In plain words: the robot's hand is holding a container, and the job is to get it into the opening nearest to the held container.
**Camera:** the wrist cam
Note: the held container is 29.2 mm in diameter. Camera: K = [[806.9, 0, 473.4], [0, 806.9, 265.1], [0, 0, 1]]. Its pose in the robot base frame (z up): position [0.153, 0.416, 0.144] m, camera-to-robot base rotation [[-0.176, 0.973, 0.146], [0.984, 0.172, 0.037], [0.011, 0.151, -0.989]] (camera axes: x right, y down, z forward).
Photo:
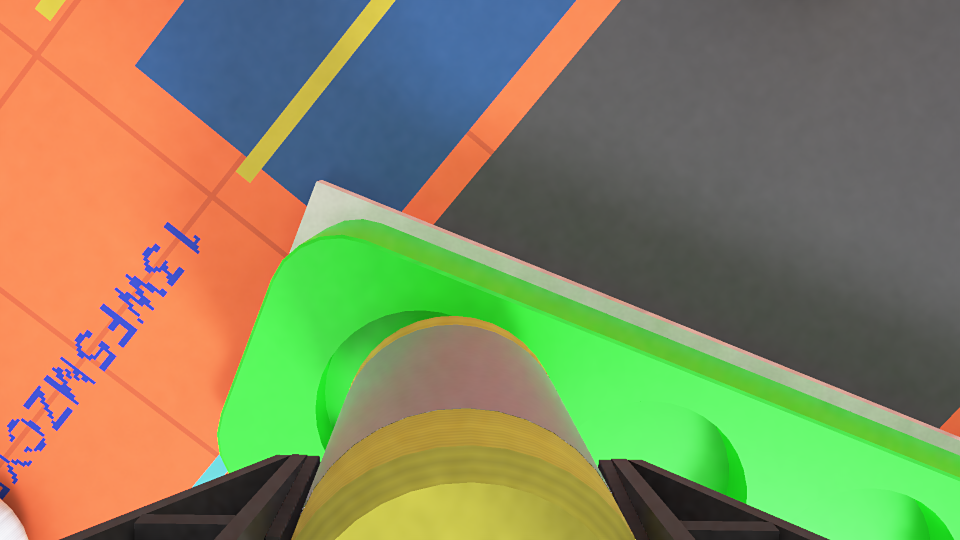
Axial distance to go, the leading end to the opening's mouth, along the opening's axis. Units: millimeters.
6.0 mm
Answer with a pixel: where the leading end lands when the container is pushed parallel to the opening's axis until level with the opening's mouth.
[452, 402]
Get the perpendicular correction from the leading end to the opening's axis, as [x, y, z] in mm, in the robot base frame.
[2.3, -4.4, 0.0]
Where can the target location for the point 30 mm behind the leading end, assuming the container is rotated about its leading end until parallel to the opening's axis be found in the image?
[446, 513]
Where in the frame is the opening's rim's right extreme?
[522, 423]
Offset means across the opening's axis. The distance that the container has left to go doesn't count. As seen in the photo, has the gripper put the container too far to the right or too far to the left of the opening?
It has put it too far to the right.
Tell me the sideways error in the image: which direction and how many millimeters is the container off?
Right, 4.6 mm
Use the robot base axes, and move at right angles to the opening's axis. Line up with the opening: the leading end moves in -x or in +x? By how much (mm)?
+x, 2.3 mm
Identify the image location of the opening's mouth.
[419, 412]
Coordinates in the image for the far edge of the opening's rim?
[409, 509]
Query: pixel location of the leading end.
[451, 416]
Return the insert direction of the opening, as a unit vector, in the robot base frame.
[0.00, 0.00, -1.00]
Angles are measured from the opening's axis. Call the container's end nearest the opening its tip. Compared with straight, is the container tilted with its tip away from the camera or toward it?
It's tilted with its tip away from the camera.
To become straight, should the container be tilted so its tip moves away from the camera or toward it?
It should be tilted so its tip moves toward the camera.
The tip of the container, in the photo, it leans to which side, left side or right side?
left
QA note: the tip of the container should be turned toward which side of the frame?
Right
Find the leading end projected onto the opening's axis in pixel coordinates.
[417, 426]
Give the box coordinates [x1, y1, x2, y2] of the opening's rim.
[315, 310, 523, 510]
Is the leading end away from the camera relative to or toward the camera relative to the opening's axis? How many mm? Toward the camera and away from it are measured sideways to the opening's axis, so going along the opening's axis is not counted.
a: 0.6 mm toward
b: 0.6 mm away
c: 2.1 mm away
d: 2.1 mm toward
d
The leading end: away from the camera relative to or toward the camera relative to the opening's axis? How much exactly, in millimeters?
toward, 2.1 mm
